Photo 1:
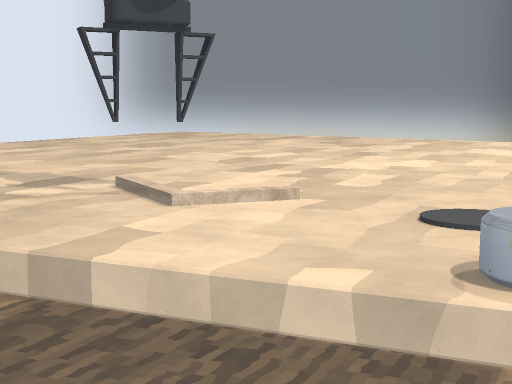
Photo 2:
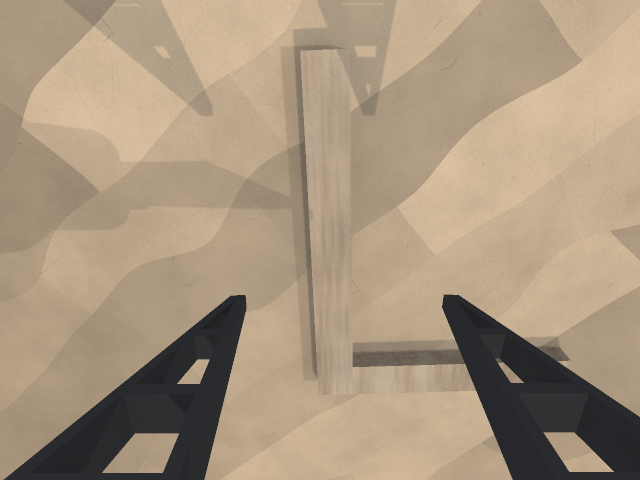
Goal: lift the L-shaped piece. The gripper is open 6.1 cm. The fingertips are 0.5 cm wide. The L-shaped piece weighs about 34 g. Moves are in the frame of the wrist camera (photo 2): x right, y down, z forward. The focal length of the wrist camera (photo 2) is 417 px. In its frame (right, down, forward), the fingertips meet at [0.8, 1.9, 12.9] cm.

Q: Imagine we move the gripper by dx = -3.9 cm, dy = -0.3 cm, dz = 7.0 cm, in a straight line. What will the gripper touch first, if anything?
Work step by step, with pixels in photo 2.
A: Path of the gripper's tip: [344, 301] to [253, 273]
Height above the table: 7.1 cm to 0.6 cm
After 7.5 cm, a finger hits the L-shaped piece at [323, 270].
Answer: The L-shaped piece

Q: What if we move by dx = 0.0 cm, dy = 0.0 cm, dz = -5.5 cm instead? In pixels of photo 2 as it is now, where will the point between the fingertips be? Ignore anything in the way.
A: [362, 346]

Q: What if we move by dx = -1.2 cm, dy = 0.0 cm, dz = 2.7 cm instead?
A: [308, 290]

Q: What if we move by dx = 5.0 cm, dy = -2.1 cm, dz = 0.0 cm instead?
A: [505, 233]

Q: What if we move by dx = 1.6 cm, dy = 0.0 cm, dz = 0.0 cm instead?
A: [394, 301]
